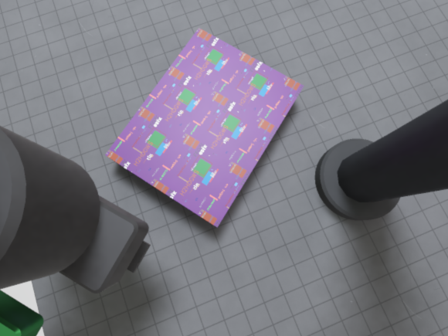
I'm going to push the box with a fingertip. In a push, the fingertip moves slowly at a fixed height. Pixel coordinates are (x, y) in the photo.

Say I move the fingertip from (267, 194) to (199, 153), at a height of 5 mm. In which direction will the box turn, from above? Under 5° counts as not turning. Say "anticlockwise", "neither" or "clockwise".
clockwise
